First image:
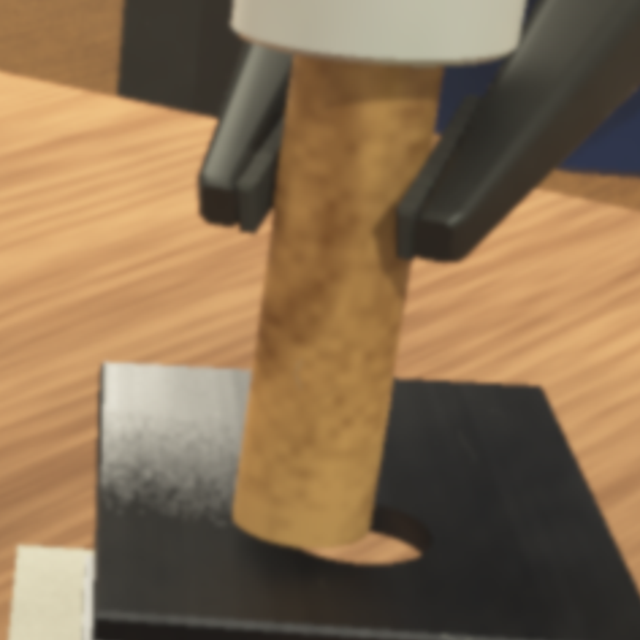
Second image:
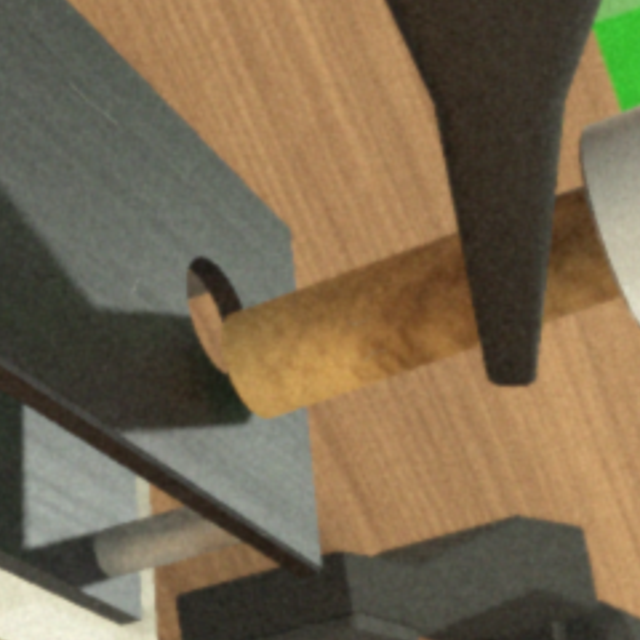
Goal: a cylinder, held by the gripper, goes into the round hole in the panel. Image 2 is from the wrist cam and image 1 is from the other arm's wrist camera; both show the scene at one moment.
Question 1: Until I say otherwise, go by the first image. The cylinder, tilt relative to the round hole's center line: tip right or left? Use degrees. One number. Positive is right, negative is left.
-1

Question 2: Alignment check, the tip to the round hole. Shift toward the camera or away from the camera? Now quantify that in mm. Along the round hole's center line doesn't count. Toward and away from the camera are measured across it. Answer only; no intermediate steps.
away, 3 mm

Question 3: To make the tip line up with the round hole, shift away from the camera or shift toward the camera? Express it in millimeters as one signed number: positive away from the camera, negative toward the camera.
3

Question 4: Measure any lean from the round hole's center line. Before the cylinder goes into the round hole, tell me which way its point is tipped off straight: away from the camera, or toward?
Toward

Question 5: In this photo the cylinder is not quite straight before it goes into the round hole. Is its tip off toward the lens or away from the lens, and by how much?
Toward the lens, 2°
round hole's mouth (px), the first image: (354, 530)
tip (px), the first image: (300, 521)
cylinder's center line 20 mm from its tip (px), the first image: (337, 271)
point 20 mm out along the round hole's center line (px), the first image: (387, 286)
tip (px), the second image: (251, 366)
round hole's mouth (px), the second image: (219, 317)
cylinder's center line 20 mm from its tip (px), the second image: (445, 297)
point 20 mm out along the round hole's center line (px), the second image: (416, 255)
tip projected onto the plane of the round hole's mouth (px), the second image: (236, 370)
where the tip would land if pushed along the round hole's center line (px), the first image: (297, 539)

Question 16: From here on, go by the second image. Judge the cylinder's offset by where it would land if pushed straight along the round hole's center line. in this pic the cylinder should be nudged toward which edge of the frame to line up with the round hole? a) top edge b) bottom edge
a

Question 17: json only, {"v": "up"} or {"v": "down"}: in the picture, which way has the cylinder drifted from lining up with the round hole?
{"v": "down"}
